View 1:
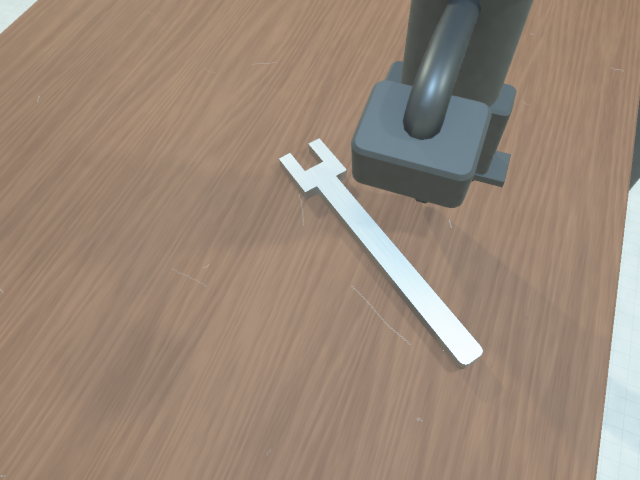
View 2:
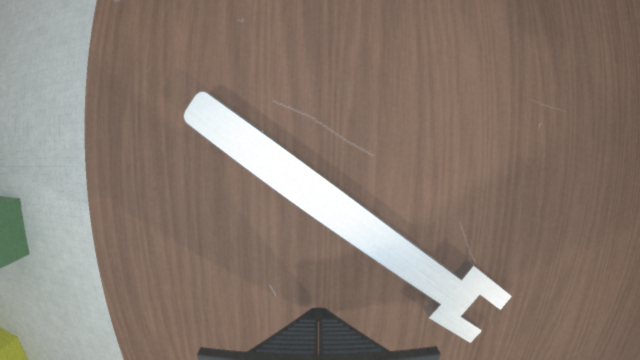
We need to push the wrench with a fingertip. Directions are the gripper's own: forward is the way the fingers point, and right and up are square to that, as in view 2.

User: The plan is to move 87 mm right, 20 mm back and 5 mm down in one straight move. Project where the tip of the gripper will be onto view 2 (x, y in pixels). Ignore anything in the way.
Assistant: (483, 328)

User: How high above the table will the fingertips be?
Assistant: 24 mm

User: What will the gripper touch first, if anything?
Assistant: Nothing
